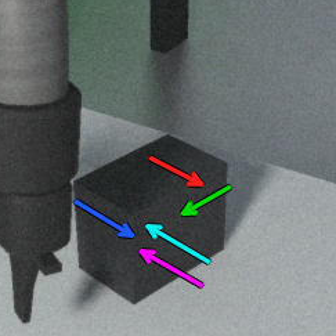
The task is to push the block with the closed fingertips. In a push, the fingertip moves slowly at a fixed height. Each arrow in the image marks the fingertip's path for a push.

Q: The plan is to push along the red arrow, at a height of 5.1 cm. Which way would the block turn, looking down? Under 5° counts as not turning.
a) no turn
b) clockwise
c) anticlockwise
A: b
